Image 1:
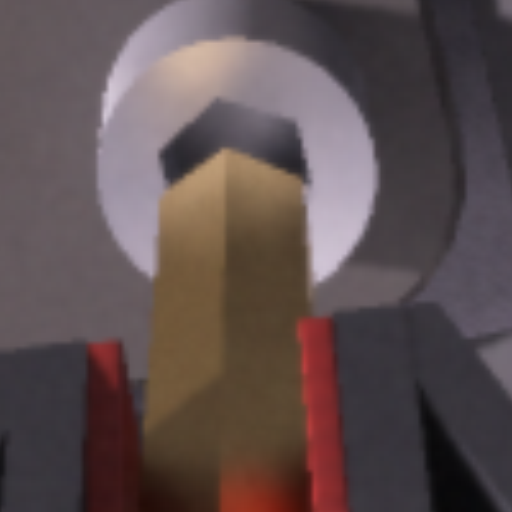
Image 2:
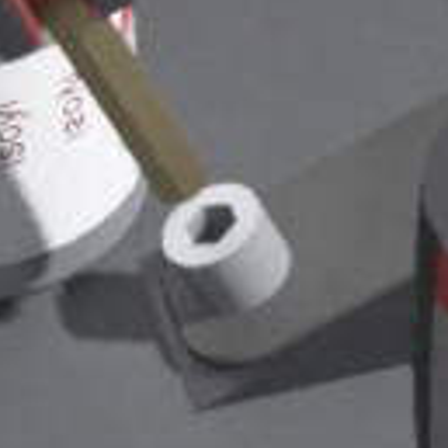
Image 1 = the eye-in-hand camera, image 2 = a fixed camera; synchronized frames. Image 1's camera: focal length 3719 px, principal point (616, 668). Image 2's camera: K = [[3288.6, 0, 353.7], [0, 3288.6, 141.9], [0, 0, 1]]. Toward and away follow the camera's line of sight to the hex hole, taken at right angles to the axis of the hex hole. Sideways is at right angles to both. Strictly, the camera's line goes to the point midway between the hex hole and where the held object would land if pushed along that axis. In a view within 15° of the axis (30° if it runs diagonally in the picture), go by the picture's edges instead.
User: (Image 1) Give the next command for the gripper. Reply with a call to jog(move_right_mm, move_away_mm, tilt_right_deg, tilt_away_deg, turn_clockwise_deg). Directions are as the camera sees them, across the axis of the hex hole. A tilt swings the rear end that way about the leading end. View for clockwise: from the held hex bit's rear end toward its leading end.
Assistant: jog(0.0, -0.1, 0, 0, -6)
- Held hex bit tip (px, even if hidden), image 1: (237, 223)
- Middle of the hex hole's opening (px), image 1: (236, 175)
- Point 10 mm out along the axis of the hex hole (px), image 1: (236, 227)
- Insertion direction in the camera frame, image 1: [-0.09, -0.41, 0.91]
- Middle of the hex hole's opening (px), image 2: (210, 224)
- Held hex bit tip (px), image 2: (185, 186)
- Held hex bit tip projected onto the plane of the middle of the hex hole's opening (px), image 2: (210, 224)
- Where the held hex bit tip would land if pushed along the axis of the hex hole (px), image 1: (237, 176)
